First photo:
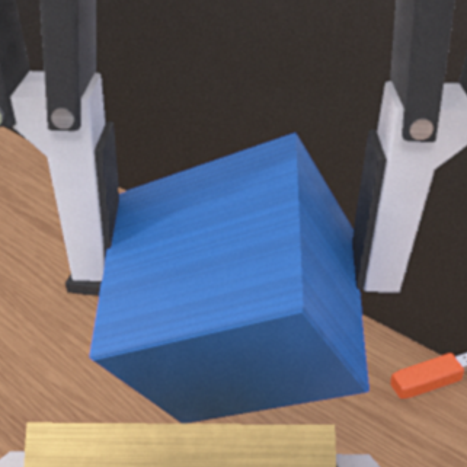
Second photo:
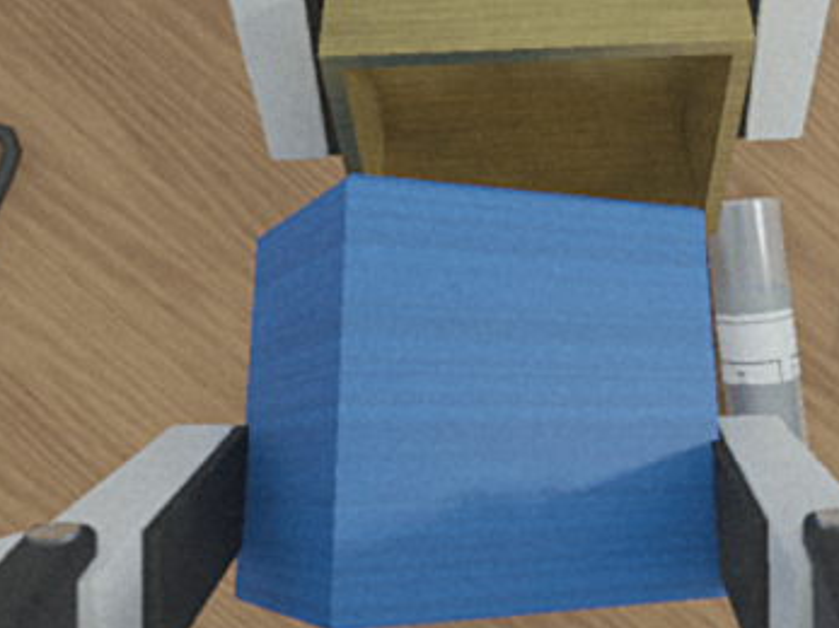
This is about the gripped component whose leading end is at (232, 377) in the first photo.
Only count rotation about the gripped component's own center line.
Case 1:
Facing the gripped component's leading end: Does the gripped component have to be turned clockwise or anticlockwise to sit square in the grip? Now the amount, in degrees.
Clockwise, 28°

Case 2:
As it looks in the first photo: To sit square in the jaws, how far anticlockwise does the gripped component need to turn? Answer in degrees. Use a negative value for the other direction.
-28
